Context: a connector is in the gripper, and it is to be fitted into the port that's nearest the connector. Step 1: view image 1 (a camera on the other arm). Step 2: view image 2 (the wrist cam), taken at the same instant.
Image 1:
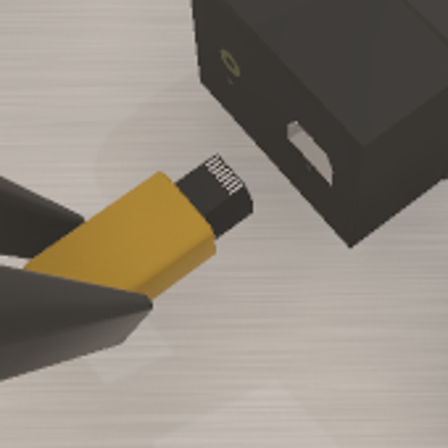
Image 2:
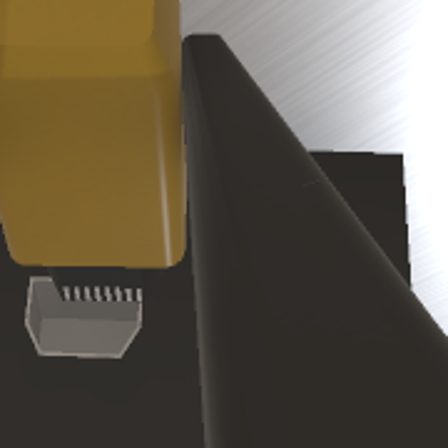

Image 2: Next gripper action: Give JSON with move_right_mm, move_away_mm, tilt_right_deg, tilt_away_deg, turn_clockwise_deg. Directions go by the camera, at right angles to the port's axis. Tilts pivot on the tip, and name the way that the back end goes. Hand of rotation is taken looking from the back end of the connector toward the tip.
{"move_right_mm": -4.0, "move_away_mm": 2.4, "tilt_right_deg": 0, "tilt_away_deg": 0, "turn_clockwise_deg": 1}
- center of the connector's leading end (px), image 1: [233, 179]
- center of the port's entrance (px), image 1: [310, 150]
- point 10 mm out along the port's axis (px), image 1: [276, 174]
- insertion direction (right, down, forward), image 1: [0.79, -0.55, 0.28]
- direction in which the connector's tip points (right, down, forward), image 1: [0.78, -0.56, 0.28]
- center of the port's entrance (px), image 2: [83, 317]
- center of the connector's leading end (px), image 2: [106, 264]
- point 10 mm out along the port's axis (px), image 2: [77, 284]
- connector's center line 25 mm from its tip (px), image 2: [91, 160]
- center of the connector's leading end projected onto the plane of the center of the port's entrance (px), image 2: [115, 328]
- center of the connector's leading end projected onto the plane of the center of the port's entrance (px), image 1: [298, 133]
